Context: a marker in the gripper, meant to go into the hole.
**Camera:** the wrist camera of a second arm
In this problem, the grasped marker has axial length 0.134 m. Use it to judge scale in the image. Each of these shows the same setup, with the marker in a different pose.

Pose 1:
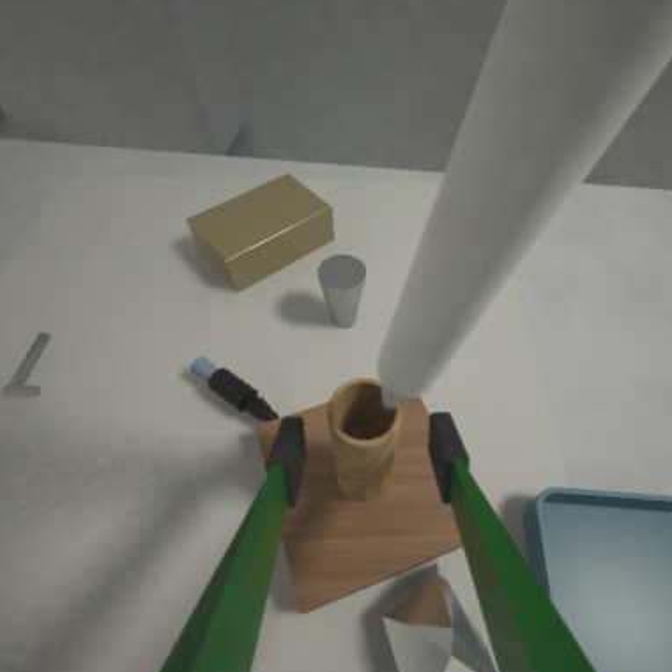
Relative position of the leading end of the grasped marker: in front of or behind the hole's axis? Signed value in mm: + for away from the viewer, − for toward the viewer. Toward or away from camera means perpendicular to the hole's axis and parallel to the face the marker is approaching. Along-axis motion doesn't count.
-3
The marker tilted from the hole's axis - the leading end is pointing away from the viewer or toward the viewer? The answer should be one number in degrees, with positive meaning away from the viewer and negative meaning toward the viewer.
+4
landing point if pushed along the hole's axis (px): (384, 421)

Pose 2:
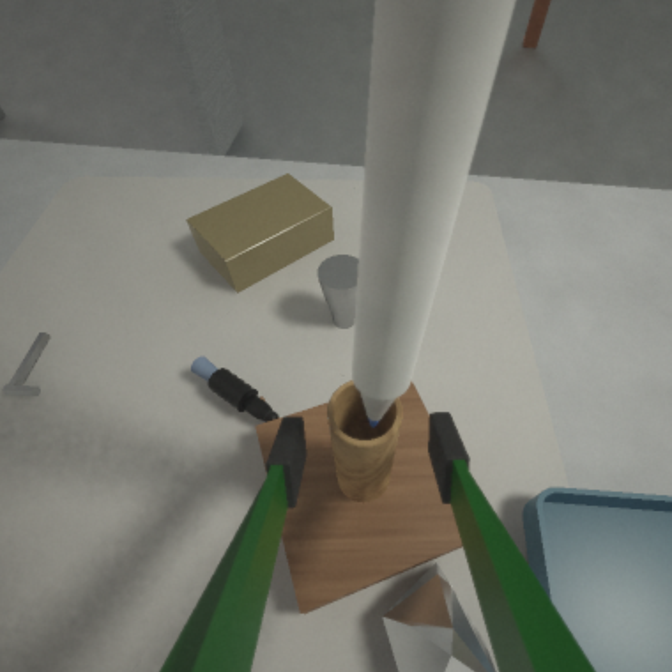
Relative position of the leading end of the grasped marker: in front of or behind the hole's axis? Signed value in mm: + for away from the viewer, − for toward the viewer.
-6
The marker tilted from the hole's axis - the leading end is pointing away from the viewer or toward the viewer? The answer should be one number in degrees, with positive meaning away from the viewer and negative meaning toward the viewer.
-5
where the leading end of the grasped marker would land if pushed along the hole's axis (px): (372, 428)

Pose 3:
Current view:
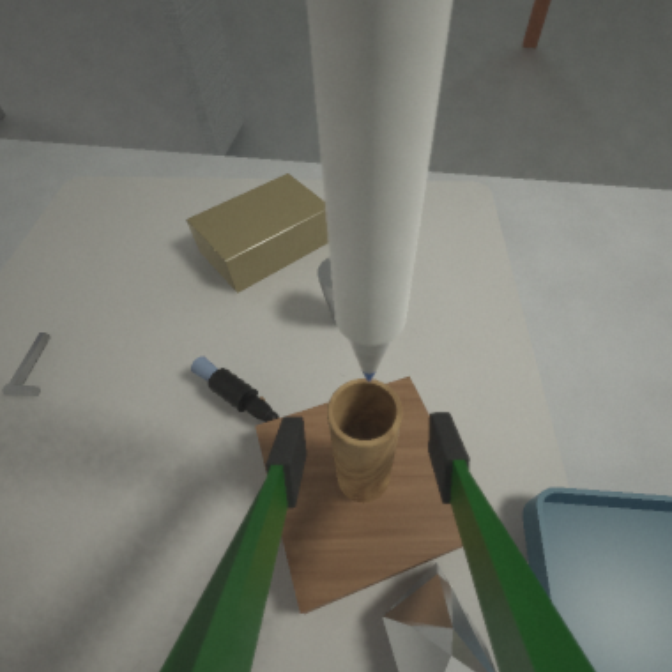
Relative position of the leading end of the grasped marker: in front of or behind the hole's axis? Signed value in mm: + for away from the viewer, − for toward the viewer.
-1
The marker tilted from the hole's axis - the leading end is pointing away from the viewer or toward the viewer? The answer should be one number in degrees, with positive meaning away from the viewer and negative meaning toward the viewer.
0
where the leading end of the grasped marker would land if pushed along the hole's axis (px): (367, 414)

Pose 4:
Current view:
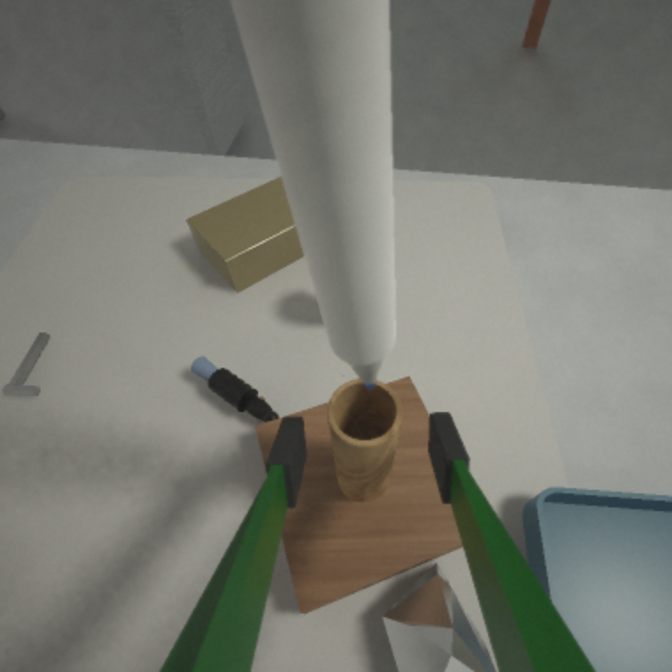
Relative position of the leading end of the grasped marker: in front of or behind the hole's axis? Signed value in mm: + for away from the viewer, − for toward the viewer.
-1
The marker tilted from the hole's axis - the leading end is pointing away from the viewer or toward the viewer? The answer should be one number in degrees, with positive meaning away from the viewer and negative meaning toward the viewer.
+3
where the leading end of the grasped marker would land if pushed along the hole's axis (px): (369, 412)

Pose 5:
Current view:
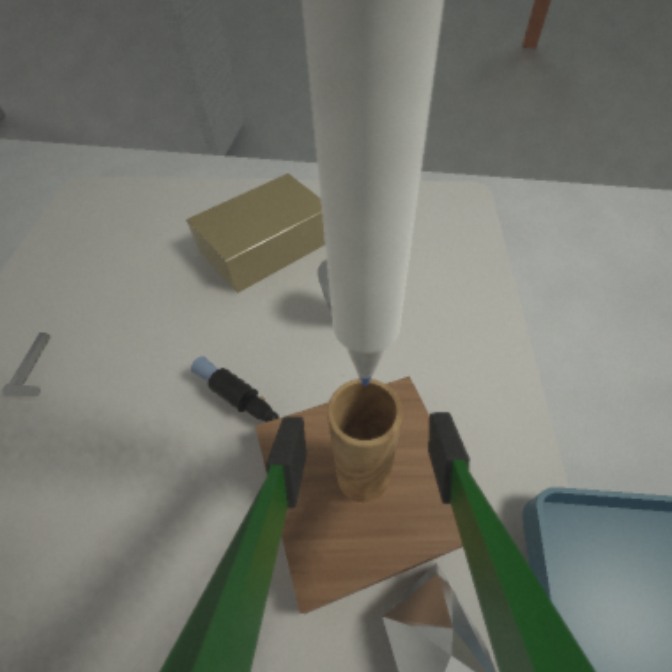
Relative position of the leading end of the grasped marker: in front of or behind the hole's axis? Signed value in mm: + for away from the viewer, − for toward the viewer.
0
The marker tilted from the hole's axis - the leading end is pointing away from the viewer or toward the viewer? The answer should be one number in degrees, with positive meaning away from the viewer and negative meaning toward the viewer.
0
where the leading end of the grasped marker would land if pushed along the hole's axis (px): (364, 410)

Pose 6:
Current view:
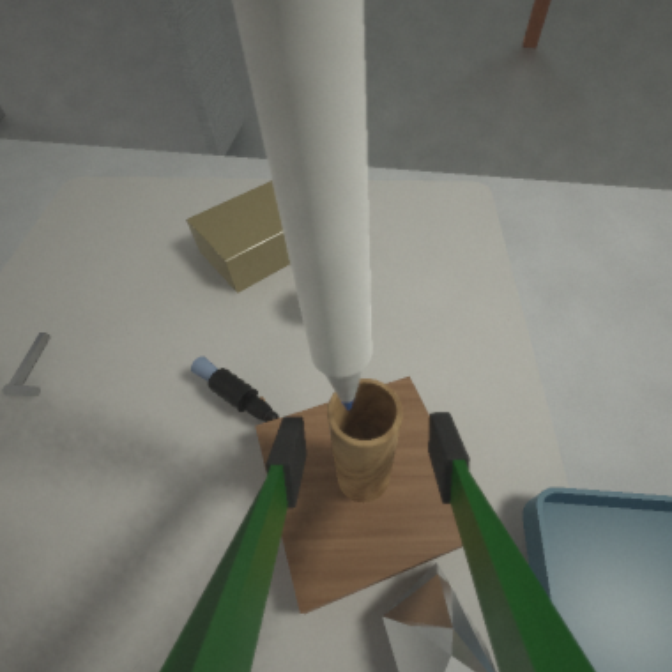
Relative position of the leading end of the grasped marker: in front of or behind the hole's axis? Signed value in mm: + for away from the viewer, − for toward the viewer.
-3
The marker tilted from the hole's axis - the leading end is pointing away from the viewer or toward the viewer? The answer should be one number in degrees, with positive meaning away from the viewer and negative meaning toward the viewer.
-5
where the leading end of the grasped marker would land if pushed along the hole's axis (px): (348, 417)

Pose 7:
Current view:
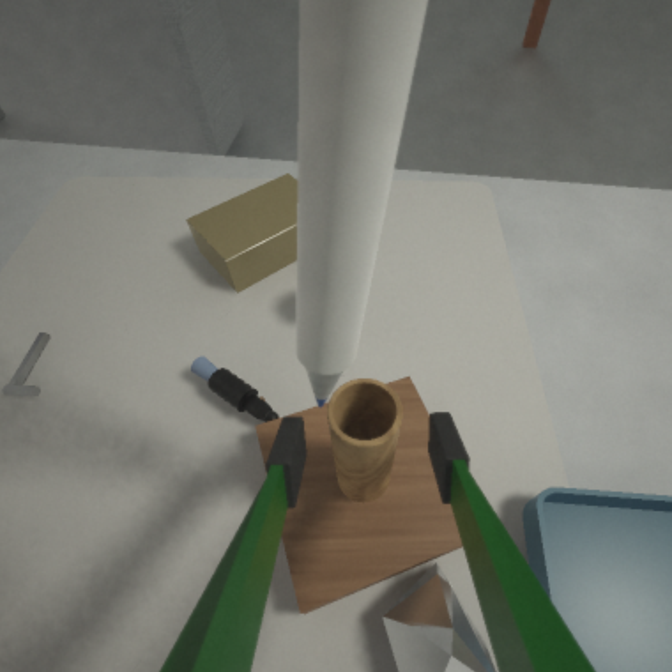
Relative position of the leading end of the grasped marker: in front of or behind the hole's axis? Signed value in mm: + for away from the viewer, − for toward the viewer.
0
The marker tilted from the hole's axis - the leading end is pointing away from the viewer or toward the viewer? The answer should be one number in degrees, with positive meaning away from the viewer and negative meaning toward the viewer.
-4
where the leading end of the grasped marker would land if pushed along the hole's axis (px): (322, 414)

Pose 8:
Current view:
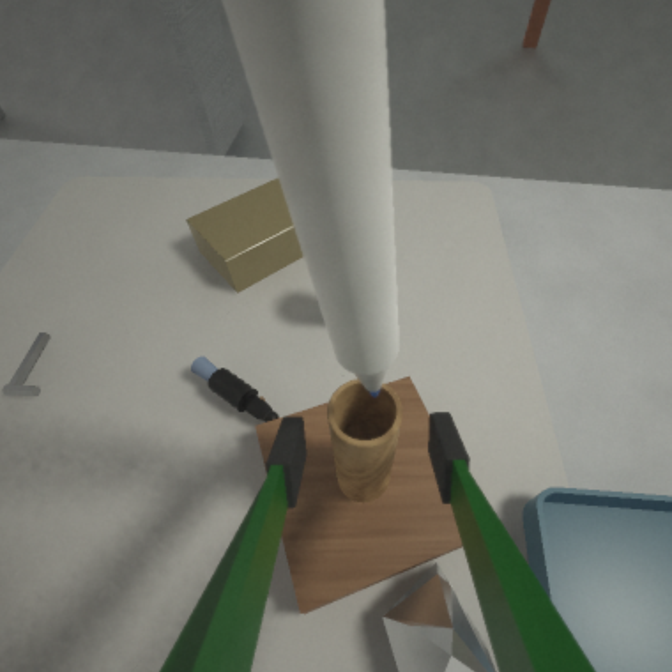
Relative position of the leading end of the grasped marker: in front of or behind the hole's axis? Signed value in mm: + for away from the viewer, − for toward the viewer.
-1
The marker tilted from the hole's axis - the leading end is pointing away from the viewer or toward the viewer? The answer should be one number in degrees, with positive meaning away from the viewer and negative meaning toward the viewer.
+3
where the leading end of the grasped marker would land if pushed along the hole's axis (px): (373, 414)
